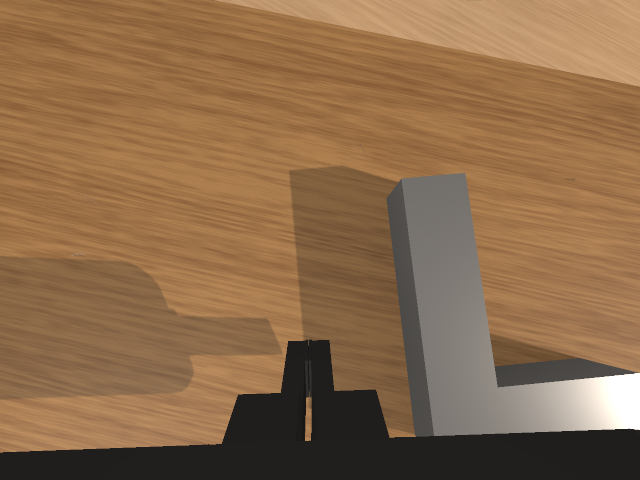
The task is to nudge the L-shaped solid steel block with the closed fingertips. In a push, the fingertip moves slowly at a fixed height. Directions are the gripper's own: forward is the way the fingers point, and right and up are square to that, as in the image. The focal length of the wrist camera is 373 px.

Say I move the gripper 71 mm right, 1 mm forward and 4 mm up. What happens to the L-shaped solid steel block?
It slides along with almost no turn.

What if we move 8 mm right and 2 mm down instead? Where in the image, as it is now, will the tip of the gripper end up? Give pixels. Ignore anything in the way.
(331, 360)
